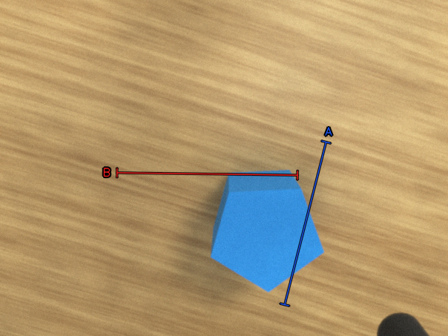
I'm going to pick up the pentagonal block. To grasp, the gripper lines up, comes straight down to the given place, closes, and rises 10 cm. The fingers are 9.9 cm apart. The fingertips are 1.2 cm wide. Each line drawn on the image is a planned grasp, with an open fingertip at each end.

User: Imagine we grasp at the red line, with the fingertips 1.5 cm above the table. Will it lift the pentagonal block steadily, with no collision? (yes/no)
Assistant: no
